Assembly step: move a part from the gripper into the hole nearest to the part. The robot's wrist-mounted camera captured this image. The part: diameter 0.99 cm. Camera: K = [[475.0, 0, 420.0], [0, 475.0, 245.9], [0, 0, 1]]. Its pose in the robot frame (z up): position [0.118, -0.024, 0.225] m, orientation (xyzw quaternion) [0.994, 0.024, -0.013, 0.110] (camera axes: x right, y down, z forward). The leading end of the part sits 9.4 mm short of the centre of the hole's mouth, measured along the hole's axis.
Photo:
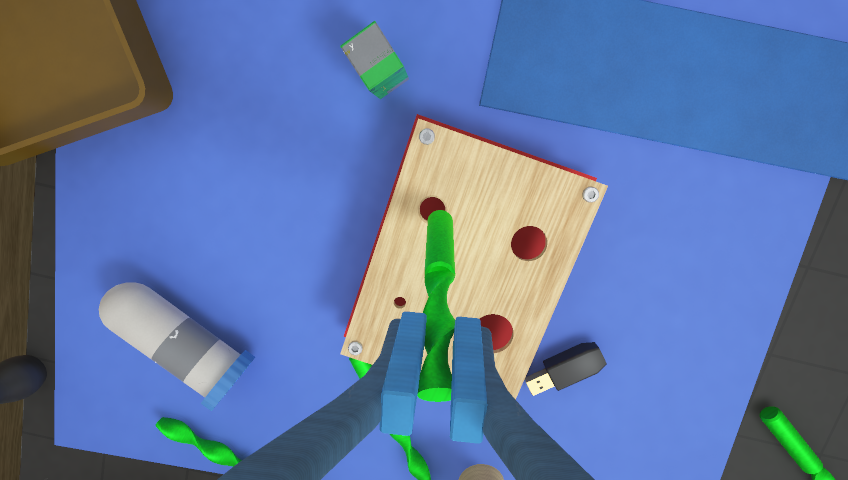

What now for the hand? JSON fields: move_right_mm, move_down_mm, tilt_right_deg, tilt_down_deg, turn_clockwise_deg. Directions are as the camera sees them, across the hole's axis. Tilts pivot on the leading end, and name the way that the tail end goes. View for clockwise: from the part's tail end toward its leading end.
{"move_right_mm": -3.1, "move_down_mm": -2.7, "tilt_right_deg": 1, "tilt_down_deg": -17, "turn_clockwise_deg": 0}
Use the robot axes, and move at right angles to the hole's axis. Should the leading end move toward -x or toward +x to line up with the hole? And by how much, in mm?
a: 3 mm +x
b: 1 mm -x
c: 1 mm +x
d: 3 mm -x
d
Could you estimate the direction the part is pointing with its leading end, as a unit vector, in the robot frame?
[0.00, 0.29, -0.96]
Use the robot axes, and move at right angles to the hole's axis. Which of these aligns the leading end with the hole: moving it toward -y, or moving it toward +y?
+y
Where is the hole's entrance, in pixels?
(432, 210)
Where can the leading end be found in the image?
(440, 220)
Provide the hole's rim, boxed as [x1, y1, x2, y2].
[419, 197, 445, 223]
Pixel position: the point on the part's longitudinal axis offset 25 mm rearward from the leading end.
(439, 252)
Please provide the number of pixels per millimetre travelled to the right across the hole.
2.4
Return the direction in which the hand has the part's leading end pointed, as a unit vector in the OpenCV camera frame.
[0.04, -0.49, 0.87]
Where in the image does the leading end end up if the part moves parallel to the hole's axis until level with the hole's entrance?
(439, 216)
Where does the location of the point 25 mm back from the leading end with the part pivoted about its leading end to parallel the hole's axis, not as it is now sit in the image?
(440, 232)
